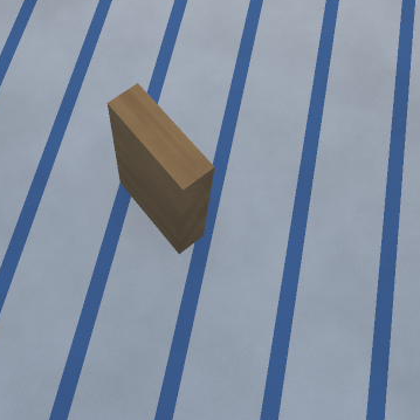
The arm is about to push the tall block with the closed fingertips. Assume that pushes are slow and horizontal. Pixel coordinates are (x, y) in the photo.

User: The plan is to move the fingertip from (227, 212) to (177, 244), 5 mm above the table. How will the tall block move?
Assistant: It slides, and turns clockwise by about 40° (seen from above).
